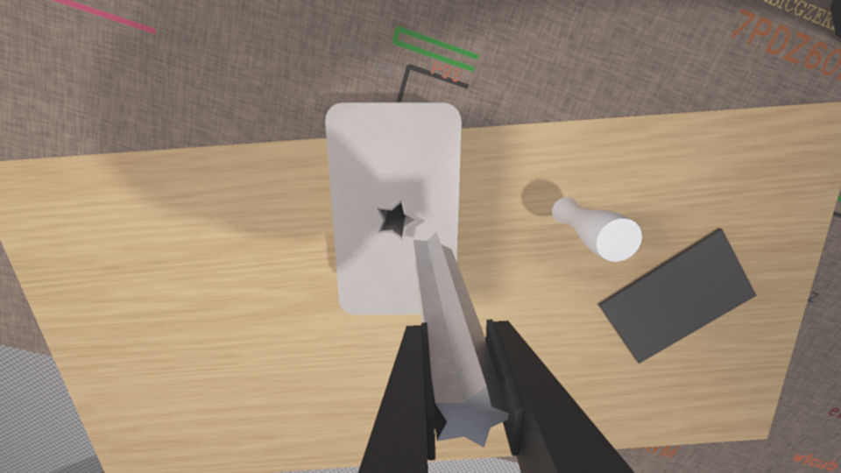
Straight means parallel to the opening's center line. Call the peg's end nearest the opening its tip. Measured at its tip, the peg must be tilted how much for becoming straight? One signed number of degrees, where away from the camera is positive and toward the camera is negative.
+4°
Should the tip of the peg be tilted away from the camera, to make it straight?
Yes
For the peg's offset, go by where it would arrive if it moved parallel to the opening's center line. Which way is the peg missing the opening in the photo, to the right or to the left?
It's missing it to the right.
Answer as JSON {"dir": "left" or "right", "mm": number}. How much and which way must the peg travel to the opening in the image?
{"dir": "left", "mm": 18}
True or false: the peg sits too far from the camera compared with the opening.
True
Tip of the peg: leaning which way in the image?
Left
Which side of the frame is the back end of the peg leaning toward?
Right
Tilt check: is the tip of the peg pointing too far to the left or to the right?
left
